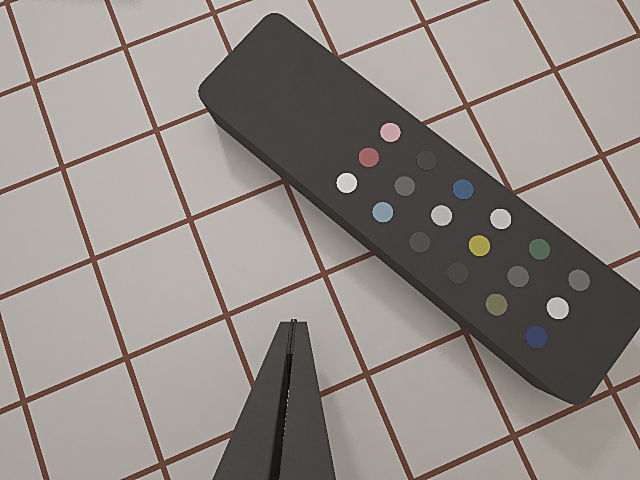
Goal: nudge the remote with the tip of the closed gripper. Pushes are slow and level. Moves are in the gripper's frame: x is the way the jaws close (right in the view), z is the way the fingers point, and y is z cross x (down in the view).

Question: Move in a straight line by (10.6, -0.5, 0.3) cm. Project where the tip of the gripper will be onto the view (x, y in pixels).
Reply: (598, 315)

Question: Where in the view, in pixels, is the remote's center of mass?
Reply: (407, 199)

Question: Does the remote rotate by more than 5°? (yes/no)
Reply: yes
